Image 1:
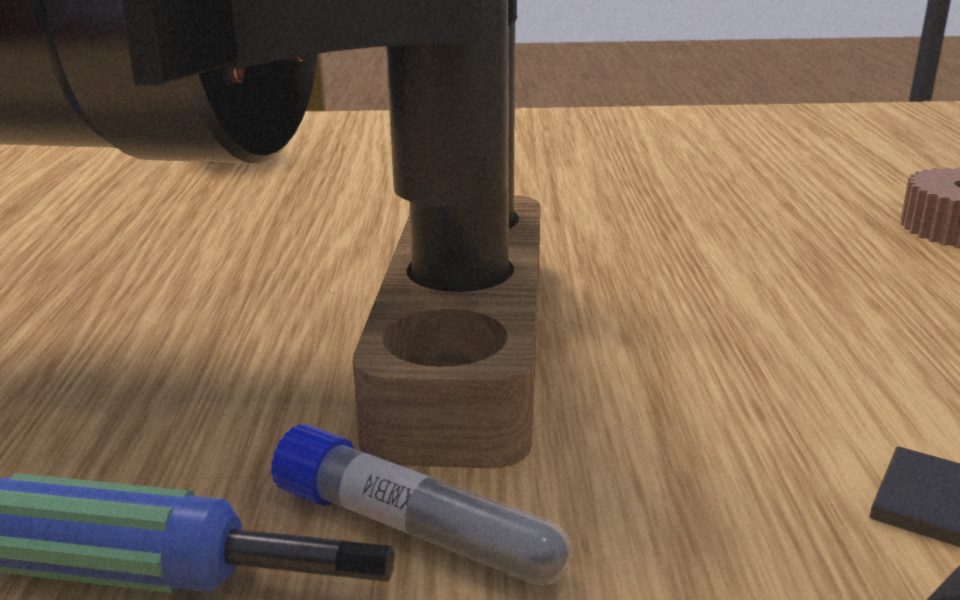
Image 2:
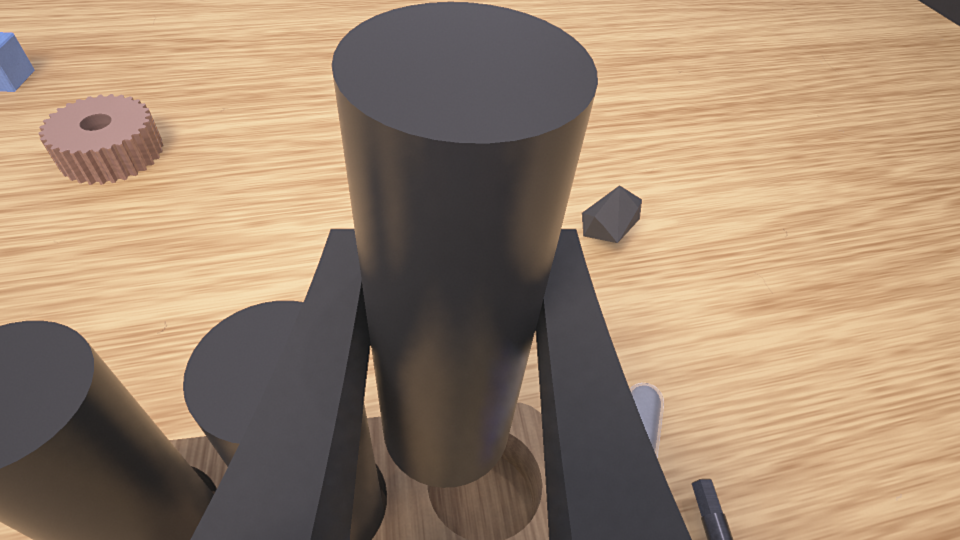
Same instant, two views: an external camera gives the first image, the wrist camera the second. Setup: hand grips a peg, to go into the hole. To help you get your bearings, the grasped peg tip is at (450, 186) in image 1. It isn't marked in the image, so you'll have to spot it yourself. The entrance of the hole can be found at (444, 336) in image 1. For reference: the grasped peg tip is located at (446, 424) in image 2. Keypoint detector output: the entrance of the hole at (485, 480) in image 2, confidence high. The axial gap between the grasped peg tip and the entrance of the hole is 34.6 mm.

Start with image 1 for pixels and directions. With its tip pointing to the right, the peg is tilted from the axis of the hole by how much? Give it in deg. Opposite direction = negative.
0
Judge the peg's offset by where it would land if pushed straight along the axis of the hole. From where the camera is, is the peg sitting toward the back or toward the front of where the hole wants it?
back
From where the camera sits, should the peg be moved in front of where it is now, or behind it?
in front
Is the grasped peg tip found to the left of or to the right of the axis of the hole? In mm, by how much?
right, 2.3 mm
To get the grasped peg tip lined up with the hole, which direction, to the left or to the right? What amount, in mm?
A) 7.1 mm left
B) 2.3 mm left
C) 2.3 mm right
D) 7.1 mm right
B
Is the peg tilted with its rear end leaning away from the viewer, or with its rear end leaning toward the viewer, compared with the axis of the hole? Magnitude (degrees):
0°
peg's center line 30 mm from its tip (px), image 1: (447, 60)
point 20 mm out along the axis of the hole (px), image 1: (442, 260)
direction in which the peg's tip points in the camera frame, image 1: [0.01, 0.90, 0.43]
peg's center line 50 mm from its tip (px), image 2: (454, 277)
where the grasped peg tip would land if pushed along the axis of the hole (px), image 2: (443, 482)
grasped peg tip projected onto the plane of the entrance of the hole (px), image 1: (453, 316)
